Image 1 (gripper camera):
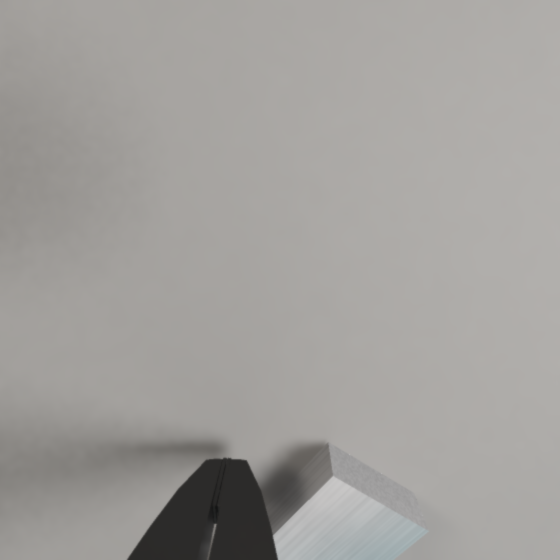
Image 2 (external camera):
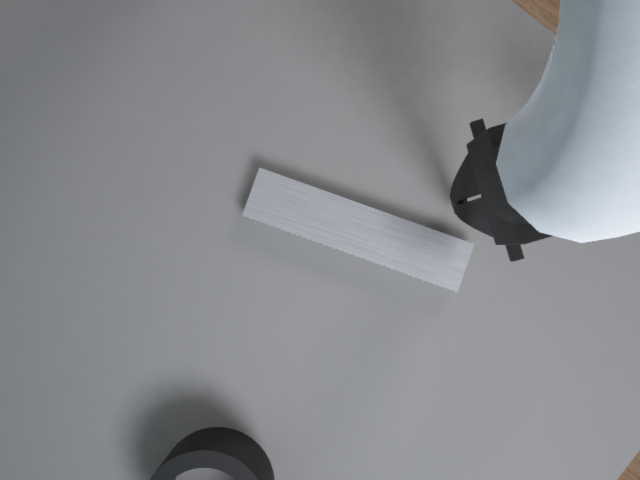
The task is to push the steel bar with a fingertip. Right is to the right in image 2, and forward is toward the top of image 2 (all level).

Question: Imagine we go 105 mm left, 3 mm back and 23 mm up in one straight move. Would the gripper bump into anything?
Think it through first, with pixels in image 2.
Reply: Path of the gripper's tip: (456, 203) to (339, 205)
Height above the table: 9 mm to 32 mm
Nothing is in the way.
Answer: No
